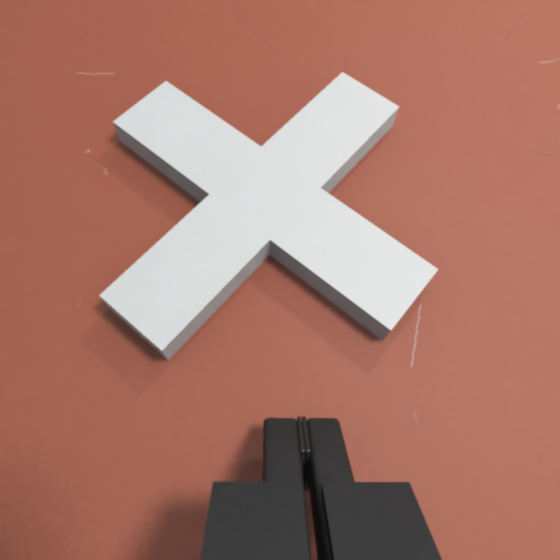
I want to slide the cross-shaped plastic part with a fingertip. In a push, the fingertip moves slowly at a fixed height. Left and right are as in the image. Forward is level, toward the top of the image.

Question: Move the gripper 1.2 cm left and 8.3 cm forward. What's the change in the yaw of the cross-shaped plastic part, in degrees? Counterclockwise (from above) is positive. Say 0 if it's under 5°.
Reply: 0

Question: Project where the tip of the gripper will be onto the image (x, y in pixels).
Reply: (265, 197)

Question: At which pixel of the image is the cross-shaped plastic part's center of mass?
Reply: (265, 199)

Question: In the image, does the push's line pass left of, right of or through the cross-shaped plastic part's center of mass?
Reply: Through it
